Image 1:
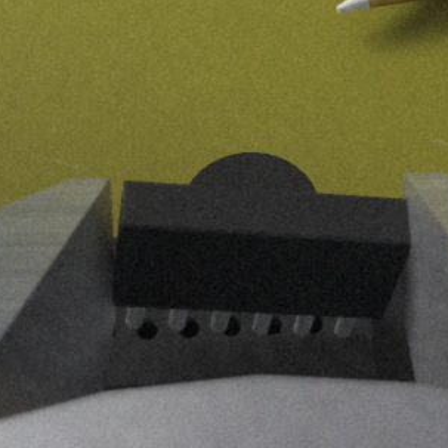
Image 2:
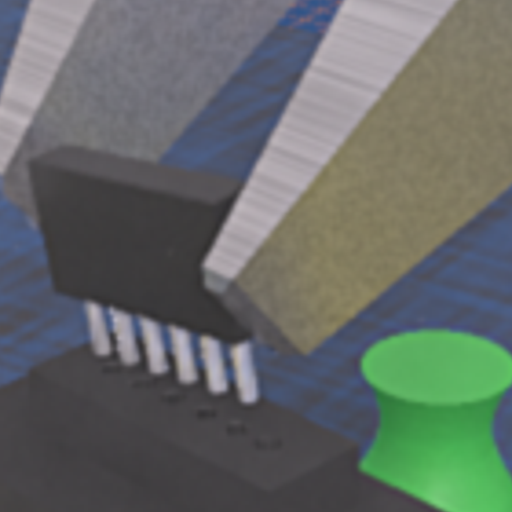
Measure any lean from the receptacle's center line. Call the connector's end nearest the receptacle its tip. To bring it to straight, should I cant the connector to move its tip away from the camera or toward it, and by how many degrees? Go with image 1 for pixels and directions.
Tip away from the camera, 3°
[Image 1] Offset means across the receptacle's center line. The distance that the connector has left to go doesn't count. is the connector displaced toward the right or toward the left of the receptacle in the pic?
toward the right
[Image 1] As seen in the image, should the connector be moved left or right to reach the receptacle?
Left
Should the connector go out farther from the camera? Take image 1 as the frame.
Yes
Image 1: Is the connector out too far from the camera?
No
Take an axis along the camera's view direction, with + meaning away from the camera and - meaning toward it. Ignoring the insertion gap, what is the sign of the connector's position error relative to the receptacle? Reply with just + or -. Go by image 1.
-
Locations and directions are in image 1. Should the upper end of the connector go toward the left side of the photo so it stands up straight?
Yes
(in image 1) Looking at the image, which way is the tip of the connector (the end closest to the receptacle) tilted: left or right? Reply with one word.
left
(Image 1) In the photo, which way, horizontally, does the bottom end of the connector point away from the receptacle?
Left
